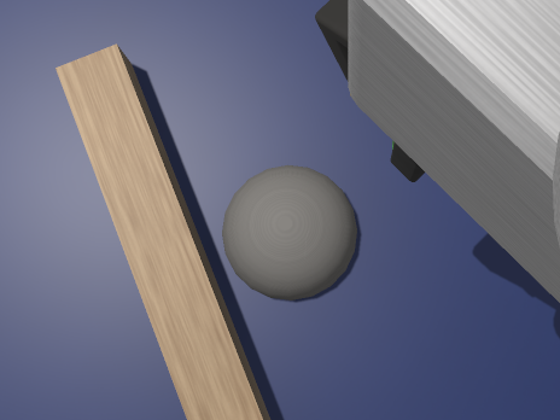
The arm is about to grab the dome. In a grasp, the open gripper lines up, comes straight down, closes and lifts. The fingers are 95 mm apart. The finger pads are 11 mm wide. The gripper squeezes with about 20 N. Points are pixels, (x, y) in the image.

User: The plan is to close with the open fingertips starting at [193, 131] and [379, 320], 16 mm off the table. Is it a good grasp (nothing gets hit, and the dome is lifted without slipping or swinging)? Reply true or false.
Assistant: false
